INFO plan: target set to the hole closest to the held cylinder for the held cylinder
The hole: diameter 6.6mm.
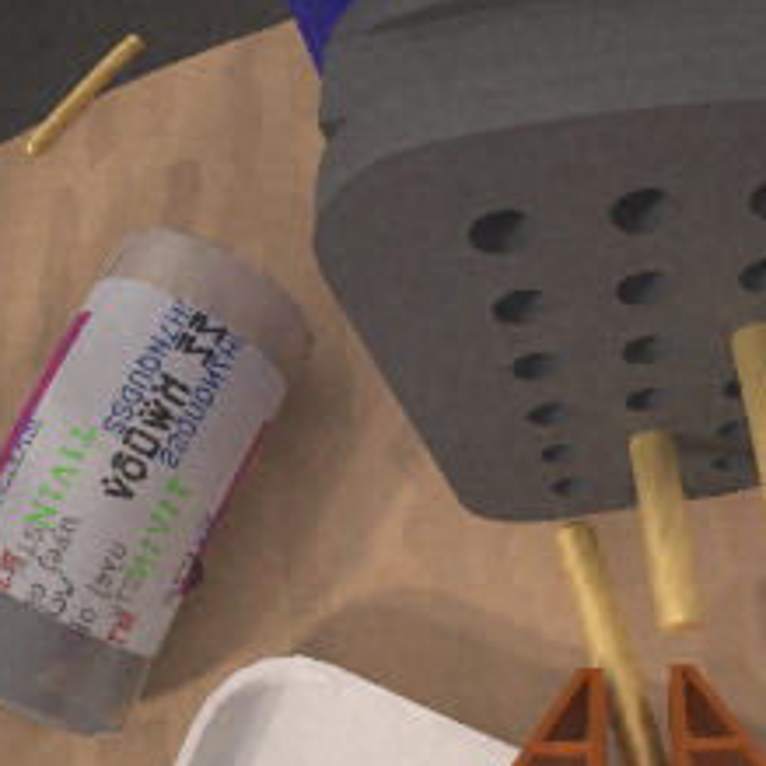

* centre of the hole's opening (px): [570, 486]
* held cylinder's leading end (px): [572, 527]
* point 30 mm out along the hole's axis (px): [596, 672]
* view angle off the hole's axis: 68.1°
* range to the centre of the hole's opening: 13.9 cm
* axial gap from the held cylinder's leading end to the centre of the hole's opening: 7.8 mm
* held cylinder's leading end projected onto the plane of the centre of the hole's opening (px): [566, 481]
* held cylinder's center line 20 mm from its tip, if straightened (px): [590, 654]

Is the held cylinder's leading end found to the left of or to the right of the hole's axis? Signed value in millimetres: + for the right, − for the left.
-0.5

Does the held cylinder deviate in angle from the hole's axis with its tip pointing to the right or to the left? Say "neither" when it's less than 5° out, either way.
left

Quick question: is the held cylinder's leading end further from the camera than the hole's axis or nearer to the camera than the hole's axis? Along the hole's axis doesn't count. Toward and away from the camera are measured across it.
nearer

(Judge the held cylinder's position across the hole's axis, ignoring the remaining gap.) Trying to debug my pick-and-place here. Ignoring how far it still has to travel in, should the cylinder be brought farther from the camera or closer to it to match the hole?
Farther
